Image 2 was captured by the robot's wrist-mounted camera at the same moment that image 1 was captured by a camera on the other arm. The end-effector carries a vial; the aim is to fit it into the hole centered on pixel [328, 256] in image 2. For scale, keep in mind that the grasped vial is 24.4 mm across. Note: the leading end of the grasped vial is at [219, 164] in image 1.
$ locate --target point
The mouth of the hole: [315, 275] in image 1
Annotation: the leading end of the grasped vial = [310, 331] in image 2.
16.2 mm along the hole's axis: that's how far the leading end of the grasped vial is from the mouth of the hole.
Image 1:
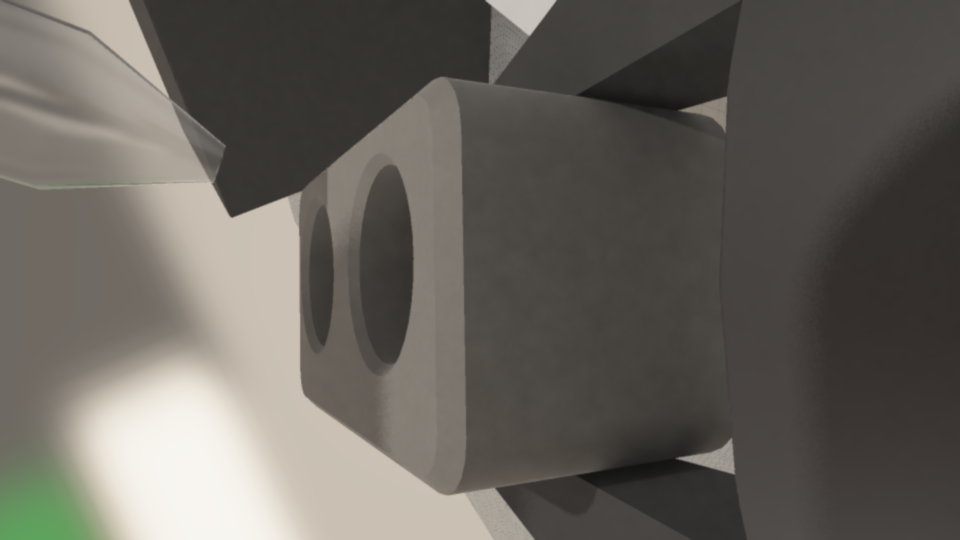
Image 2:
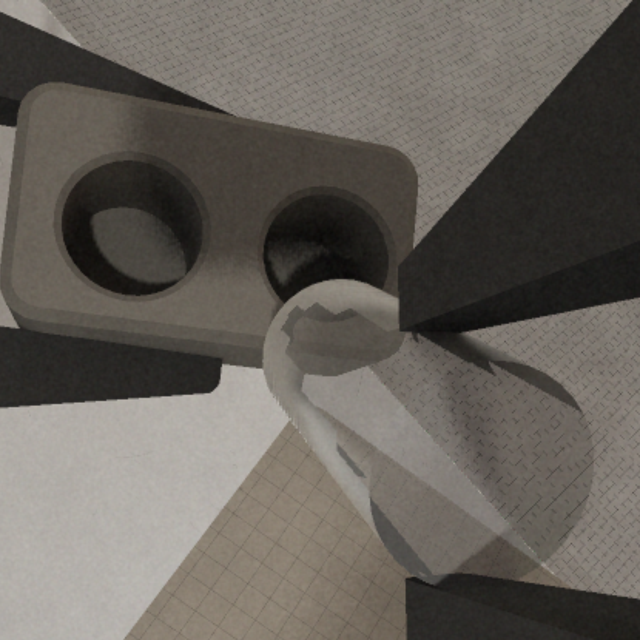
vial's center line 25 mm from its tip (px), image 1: [42, 103]
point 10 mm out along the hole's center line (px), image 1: [256, 275]
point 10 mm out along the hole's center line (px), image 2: [341, 246]
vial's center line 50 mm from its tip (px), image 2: [391, 400]
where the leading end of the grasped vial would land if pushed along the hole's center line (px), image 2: [292, 342]
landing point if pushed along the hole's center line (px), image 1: [321, 171]
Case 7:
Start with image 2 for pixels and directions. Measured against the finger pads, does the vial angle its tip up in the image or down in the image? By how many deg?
up, 17 deg
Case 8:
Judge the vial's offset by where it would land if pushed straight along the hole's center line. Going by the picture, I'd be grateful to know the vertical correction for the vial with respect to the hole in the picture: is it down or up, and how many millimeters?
Up, 17.0 mm
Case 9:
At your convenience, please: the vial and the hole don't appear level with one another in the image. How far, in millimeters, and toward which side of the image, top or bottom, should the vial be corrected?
Toward the top, 17.0 mm
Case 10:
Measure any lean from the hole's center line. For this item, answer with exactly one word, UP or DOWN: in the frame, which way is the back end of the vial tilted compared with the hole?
DOWN
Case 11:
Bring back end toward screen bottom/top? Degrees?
Toward screen top, 17°
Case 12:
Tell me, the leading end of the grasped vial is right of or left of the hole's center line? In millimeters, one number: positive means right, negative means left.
-7.1
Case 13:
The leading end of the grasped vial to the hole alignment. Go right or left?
right
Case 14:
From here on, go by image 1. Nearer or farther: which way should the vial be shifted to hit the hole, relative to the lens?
Farther
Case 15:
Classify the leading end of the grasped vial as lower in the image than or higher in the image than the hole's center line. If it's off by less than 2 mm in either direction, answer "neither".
higher
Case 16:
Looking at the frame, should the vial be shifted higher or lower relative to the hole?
Lower
